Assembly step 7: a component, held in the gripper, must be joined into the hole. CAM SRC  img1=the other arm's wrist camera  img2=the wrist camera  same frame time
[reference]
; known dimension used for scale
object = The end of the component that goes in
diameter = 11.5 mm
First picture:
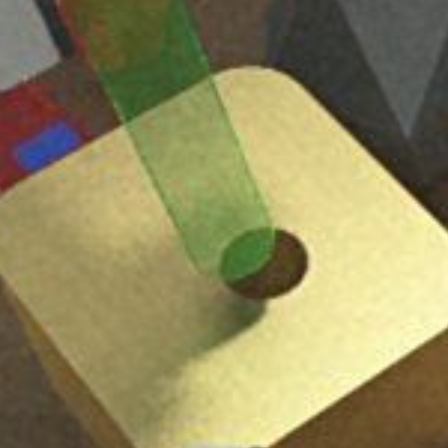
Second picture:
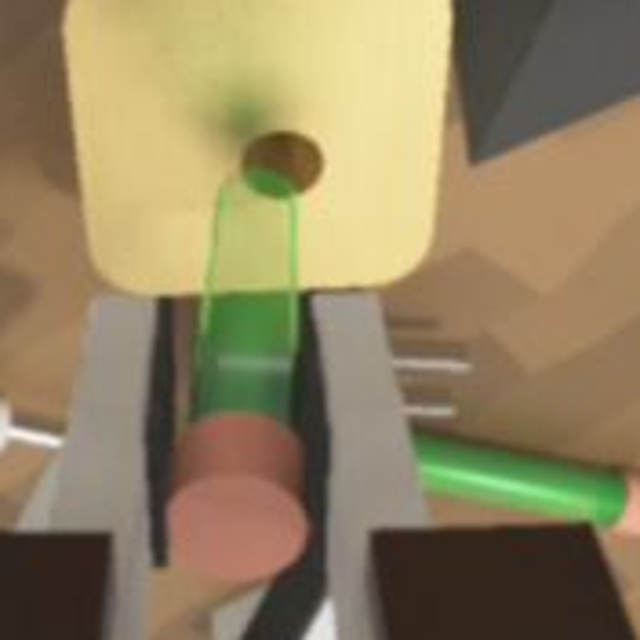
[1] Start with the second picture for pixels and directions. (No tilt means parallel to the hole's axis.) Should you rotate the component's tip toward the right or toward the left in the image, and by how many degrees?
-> Toward the left, 4°
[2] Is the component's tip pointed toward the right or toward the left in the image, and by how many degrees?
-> Toward the right, 4°
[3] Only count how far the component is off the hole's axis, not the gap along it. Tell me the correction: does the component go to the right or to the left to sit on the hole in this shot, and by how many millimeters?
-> To the right, 4.2 millimeters
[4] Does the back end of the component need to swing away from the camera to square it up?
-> Yes
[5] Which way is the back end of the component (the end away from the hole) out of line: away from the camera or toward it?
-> Toward it
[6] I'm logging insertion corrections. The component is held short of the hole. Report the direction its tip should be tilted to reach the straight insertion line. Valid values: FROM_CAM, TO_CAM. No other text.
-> TO_CAM
